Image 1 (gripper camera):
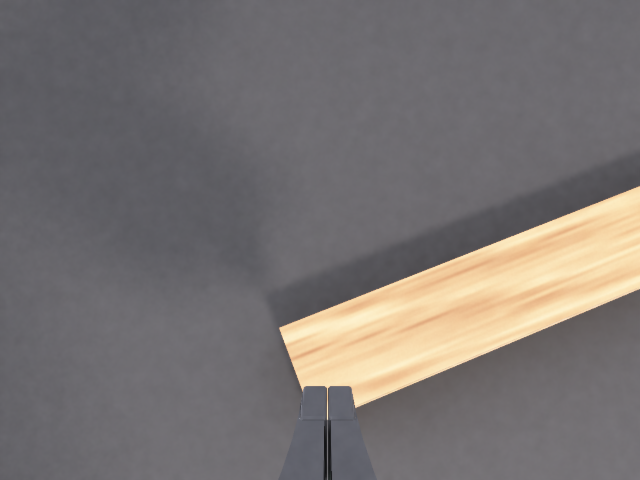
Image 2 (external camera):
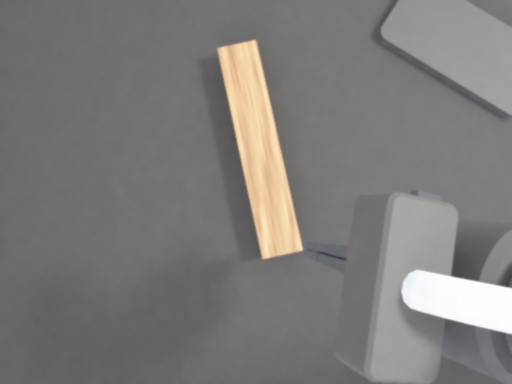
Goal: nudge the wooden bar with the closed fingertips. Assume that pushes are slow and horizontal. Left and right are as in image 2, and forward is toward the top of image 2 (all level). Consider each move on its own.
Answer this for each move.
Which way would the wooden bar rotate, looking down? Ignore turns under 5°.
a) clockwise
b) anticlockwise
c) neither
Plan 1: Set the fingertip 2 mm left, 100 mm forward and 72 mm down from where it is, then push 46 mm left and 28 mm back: a
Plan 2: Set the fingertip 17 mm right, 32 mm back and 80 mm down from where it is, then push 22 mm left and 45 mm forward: c
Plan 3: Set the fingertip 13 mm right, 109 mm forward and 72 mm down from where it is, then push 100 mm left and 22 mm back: b
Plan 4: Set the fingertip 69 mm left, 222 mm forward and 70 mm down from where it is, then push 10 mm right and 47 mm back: c
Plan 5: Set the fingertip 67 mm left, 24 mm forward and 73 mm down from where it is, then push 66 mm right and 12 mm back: b
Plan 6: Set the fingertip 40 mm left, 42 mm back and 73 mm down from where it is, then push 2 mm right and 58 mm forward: c
